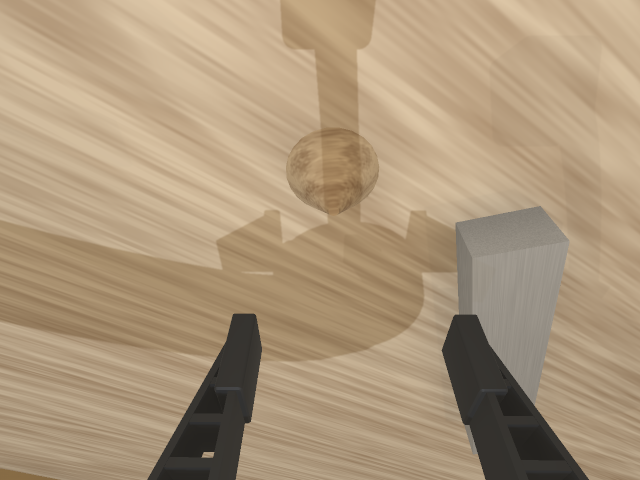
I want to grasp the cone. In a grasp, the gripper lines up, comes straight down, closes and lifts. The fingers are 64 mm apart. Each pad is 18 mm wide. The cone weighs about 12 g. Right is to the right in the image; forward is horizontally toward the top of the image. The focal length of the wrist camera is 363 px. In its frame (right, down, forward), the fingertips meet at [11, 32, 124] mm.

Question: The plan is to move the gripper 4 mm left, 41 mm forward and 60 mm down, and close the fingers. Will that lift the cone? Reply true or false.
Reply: false

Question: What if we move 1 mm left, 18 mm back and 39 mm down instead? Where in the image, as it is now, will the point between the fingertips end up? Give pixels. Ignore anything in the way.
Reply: [342, 285]
